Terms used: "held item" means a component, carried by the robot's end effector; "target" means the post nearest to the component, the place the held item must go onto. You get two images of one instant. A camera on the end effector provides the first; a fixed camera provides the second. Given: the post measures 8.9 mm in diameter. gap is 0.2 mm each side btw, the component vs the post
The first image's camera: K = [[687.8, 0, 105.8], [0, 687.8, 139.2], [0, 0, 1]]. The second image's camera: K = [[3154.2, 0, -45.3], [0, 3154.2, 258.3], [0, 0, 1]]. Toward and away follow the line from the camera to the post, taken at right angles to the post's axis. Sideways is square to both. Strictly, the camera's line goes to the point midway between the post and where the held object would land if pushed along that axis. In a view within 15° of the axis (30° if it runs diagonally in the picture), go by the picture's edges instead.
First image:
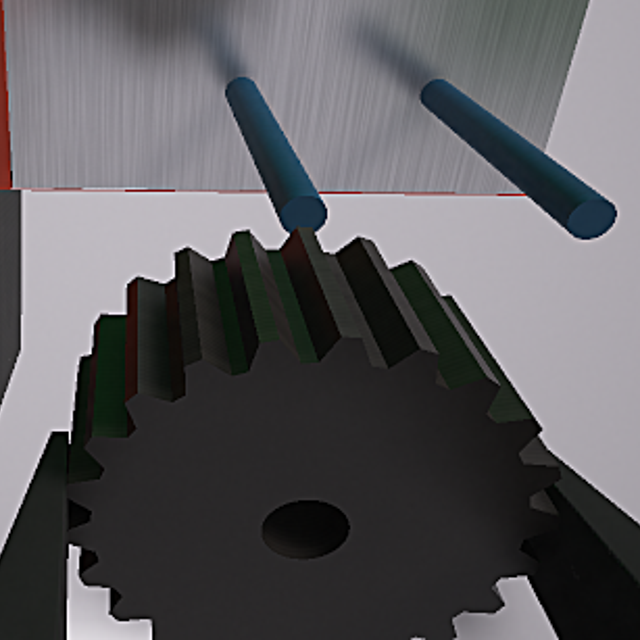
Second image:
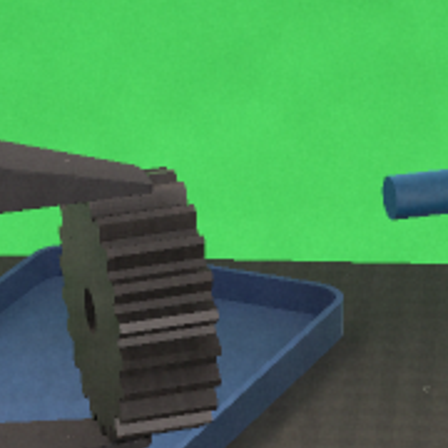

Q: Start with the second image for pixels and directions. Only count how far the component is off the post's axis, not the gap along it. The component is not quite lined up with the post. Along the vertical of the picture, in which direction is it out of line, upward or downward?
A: Downward

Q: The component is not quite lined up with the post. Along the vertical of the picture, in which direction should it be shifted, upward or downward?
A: Upward

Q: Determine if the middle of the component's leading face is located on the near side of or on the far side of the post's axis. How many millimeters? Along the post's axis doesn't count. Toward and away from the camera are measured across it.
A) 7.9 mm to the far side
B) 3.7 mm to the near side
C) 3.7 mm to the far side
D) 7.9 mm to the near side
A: C

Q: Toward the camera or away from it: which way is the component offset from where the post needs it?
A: Away
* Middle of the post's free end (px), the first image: (303, 216)
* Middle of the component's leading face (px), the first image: (272, 395)
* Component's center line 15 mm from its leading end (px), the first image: (296, 495)
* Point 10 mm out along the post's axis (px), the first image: (318, 245)
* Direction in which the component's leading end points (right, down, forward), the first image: [0.04, -0.41, 0.91]
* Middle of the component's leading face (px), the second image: (184, 296)
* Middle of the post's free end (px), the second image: (389, 198)
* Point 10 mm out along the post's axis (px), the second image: (341, 203)
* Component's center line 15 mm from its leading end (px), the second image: (110, 307)
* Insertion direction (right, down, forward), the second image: [0.98, -0.11, 0.17]
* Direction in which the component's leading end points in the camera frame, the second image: [0.98, -0.14, 0.16]
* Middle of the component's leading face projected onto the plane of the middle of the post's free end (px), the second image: (392, 271)
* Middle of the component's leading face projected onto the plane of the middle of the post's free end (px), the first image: (223, 225)

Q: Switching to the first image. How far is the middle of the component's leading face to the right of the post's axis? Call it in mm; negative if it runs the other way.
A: -14.5

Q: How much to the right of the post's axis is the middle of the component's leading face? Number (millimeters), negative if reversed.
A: -14.5
